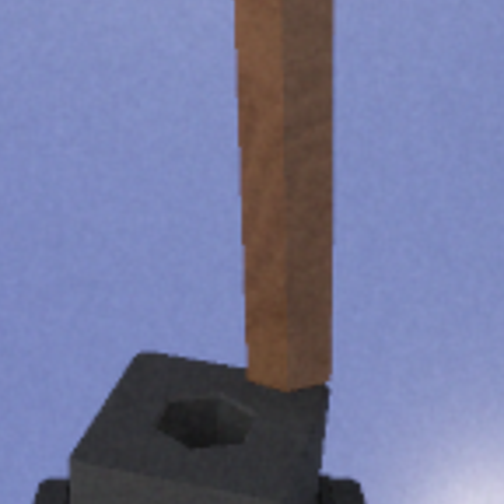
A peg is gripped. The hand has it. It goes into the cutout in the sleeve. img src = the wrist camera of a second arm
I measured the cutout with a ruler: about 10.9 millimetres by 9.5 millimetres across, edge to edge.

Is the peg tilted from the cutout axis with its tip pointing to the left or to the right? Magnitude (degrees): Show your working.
Tip at (290, 372)
30 mm back along its center line: (286, 104)
If it were straight, that would be at (316, 108)
The difference has a component of 29.6 px to the left
At about 10.14 px/mm, that's 29.6 / 10.14 = 2.9 mm
Its tail end leans asin(2.9 / 30) = 6° that way, so its tip points to the right
Answer: Right, 6°
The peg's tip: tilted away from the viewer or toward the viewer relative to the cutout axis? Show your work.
If it were straight, the peg would be seen about 60° from end-on
It's seen about 62° from end-on
Its tail end leans 62 - 60 = 2° away from the viewer, so its tip points toward the viewer
Answer: Toward
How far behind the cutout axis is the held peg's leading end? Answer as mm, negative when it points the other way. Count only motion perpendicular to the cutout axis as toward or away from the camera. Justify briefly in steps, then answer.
Tip at (290, 372), cutout at (205, 419)
Gap along the axis ≈ 0.6 mm
Pushed straight in, it lands at (289, 377)
Its miss has a component of 48.7 px away from the viewer
Scale that way ≈ 4.81 px/mm
Offset = 48.7 / 4.81 = 10.1 mm
Answer: 10.1
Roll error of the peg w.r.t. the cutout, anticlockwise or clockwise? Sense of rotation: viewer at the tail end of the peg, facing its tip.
Anticlockwise
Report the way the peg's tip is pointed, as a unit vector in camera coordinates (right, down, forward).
[0.05, 0.82, 0.57]
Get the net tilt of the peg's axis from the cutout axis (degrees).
6°
